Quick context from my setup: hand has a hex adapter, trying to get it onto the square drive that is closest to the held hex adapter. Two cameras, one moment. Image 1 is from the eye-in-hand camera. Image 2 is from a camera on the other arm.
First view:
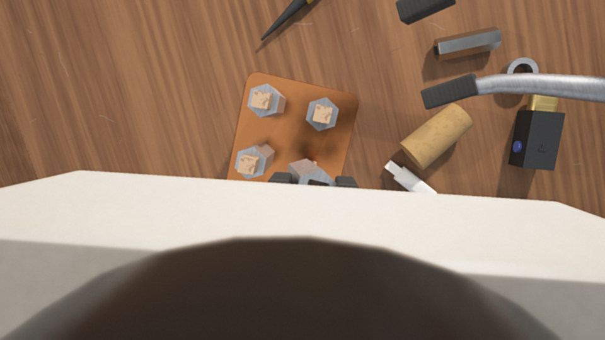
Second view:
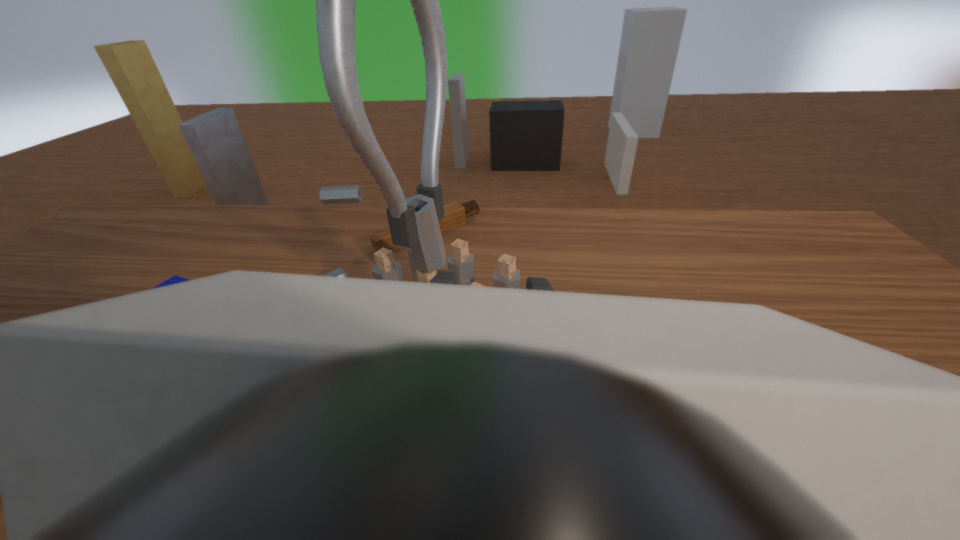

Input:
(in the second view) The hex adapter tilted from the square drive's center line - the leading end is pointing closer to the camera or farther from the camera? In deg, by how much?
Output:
Farther, 9 degrees

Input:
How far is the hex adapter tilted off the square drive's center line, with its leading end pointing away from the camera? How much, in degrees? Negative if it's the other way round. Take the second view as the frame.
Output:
9

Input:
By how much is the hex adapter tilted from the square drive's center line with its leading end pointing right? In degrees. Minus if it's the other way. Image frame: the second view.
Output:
5

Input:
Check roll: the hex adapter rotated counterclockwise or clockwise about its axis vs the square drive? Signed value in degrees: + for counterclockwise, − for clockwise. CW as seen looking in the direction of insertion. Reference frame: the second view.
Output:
-2
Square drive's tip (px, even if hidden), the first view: (306, 180)
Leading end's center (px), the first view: (301, 175)
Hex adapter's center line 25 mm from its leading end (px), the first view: (309, 183)
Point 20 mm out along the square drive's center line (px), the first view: (305, 186)
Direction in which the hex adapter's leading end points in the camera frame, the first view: [-0.15, -0.14, 0.98]
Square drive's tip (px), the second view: (426, 268)
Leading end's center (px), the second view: (431, 261)
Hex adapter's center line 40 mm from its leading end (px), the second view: (418, 212)
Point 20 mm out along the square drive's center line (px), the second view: (422, 242)
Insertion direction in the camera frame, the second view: [0.04, 0.81, 0.58]
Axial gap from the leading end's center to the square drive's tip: 4.5 mm
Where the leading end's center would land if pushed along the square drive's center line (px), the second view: (432, 267)
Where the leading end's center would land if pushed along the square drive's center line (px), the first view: (302, 174)

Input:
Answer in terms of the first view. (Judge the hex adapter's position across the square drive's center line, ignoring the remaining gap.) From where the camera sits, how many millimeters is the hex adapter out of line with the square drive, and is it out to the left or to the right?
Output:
2.7 mm, to the left
